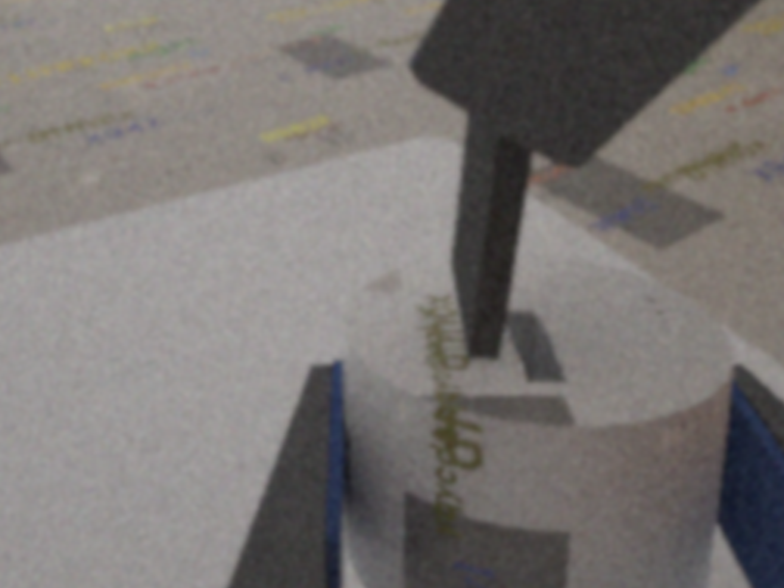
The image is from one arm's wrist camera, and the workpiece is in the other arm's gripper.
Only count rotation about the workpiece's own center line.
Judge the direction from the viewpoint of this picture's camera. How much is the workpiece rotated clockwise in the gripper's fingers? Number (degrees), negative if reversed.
-14.3
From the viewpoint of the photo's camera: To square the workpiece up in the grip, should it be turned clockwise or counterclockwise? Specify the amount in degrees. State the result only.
clockwise, 14.3°
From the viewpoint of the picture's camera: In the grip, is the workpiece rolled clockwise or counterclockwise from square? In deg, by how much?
counterclockwise, 14.3°
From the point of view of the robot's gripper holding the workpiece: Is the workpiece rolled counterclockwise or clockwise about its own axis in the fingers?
counterclockwise
